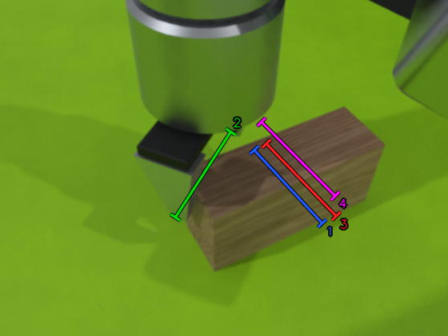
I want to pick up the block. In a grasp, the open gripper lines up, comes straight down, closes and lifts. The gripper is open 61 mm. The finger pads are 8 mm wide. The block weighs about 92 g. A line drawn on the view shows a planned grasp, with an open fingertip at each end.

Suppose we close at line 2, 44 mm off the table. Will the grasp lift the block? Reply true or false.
false
